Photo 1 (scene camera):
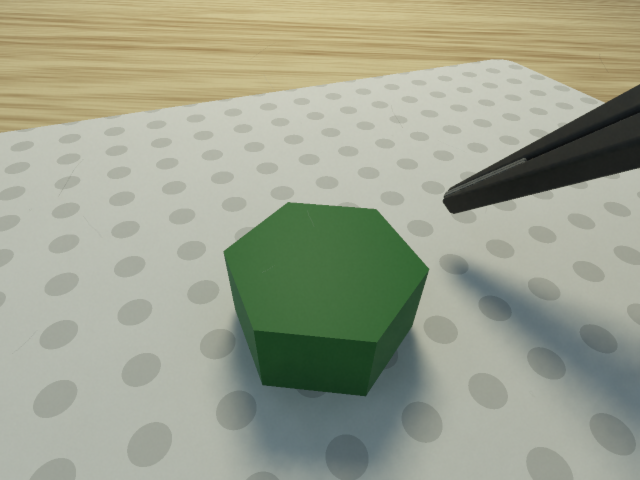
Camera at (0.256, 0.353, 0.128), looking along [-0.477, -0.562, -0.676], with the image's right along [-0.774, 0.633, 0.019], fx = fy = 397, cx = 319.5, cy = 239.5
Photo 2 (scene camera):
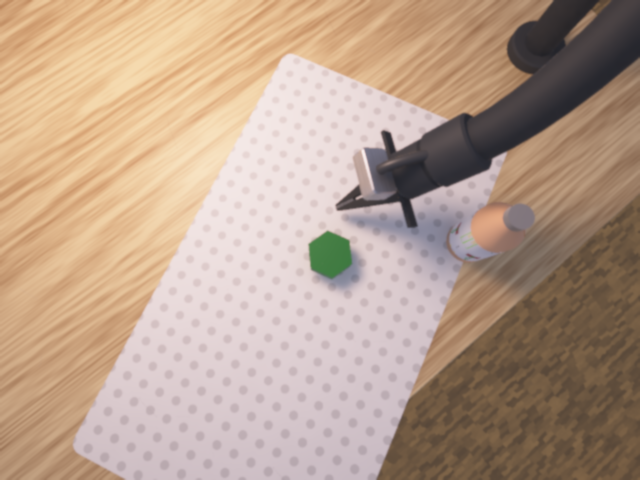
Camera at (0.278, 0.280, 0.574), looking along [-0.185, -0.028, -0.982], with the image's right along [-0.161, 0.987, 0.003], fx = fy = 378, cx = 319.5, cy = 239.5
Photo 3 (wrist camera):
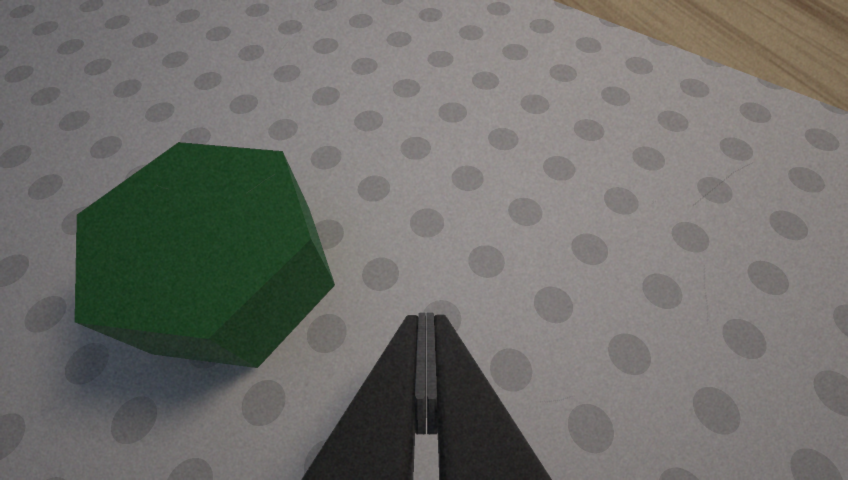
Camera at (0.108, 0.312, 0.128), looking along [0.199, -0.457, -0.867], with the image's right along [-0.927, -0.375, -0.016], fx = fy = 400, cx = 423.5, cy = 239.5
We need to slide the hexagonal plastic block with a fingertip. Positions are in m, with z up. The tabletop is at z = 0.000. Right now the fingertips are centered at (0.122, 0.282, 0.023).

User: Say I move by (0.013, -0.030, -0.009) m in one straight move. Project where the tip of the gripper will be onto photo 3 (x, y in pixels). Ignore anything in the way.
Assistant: (424, 238)

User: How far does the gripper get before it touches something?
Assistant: All the way
